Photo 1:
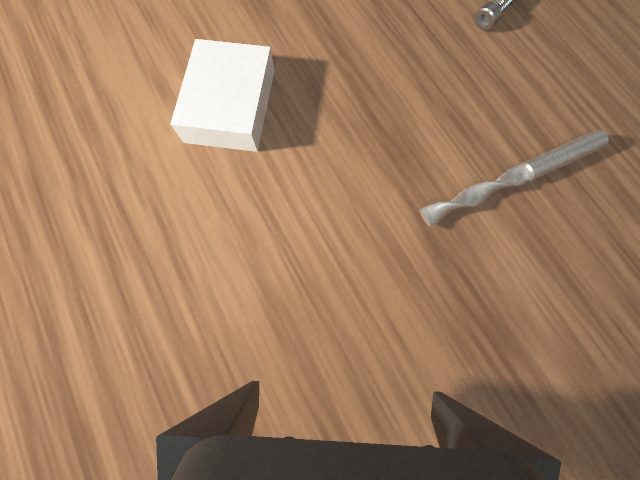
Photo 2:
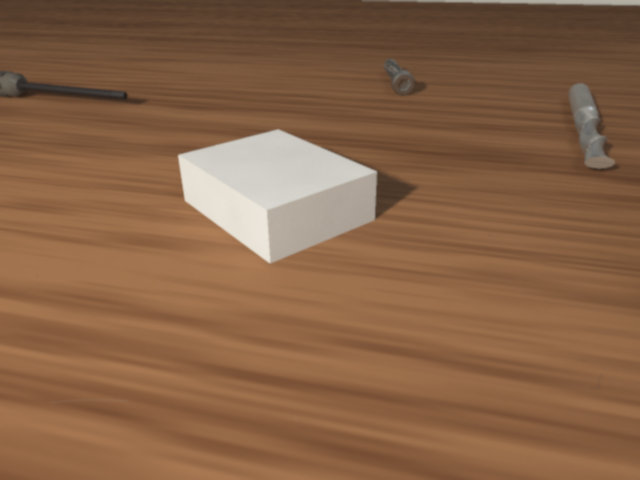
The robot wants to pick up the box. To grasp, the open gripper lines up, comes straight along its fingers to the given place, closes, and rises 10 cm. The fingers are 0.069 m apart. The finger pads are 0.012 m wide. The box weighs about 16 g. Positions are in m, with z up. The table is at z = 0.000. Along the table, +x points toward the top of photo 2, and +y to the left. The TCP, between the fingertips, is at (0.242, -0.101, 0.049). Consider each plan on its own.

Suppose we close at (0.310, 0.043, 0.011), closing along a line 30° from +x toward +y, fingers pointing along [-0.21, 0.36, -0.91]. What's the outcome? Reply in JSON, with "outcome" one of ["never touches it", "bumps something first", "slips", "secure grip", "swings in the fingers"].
{"outcome": "bumps something first"}

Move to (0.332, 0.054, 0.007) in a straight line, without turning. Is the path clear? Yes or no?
No

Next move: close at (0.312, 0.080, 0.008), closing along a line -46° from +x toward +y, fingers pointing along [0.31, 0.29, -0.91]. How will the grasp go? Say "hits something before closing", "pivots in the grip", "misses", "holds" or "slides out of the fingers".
holds

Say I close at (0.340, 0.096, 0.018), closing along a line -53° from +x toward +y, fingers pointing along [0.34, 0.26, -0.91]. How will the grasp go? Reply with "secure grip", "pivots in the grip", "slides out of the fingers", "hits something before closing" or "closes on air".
secure grip

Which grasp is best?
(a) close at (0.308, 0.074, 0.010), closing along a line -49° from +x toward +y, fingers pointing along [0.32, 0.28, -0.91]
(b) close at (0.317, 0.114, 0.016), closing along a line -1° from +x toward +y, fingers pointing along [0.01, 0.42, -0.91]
(a)

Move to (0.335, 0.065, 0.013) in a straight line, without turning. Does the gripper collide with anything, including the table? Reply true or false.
true

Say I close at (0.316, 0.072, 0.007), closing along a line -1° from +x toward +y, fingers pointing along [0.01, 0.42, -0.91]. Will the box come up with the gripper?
No.

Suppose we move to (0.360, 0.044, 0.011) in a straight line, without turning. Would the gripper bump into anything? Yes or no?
Yes

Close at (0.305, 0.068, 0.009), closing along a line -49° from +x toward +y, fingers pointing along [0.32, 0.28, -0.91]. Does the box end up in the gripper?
Yes.

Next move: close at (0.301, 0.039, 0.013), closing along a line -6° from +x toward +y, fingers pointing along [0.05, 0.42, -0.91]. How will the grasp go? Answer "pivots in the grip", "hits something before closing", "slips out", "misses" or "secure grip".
slips out

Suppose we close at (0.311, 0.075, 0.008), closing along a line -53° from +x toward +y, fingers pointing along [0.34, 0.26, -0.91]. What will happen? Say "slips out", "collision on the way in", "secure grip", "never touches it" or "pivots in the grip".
secure grip

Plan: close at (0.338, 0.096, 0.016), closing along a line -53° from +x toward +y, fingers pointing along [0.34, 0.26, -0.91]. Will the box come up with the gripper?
Yes
